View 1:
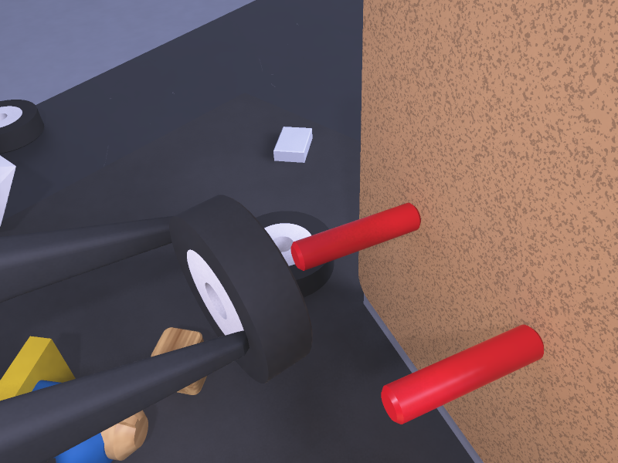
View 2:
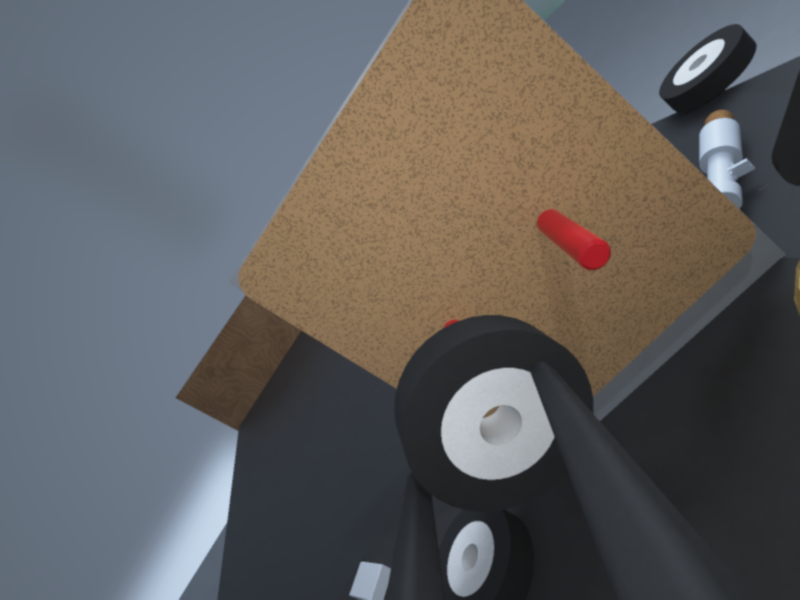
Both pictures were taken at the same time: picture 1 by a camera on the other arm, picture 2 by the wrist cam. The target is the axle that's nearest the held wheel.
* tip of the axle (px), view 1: (295, 257)
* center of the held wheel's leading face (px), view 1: (259, 276)
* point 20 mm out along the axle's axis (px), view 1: (233, 279)
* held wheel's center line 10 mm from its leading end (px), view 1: (230, 292)
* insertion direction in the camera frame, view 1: [0.91, -0.31, 0.28]
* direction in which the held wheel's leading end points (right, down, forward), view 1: [0.80, -0.44, 0.40]
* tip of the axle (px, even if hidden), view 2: (471, 388)
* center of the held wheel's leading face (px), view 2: (482, 400)
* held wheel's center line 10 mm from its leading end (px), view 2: (494, 416)
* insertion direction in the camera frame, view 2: [-0.02, -0.40, 0.92]
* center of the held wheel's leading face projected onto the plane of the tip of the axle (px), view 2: (474, 376)
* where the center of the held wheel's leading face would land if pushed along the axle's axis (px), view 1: (300, 261)
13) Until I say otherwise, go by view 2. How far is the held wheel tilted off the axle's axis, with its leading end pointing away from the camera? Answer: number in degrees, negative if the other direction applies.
6.3
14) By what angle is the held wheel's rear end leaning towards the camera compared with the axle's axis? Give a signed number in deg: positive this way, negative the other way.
6.3
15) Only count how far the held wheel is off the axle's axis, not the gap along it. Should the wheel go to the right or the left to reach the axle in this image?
The left
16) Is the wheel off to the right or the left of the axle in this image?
The right
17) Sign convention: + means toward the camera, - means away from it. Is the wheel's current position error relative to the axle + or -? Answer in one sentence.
The error is +.
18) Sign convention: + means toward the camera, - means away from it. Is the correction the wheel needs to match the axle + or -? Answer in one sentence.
The correction is -.
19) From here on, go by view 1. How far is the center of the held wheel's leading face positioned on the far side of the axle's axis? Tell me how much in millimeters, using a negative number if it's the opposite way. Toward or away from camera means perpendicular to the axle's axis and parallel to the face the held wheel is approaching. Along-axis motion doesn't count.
-4.5
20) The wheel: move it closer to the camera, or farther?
Farther
